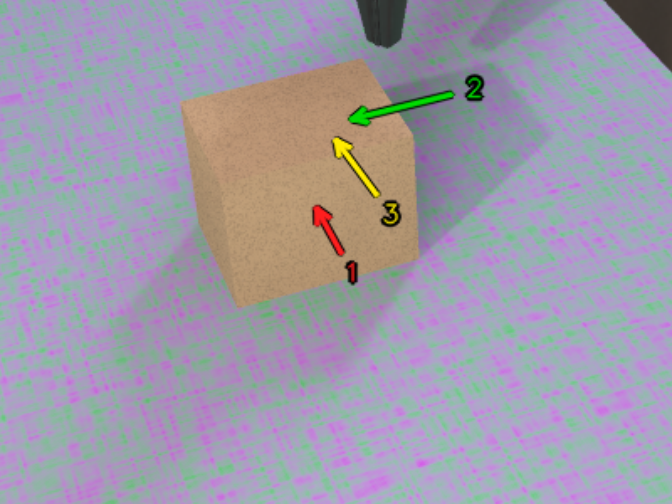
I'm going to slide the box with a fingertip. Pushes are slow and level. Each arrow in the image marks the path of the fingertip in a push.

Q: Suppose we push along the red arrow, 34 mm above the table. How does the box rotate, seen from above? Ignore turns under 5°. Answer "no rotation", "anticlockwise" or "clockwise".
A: no rotation
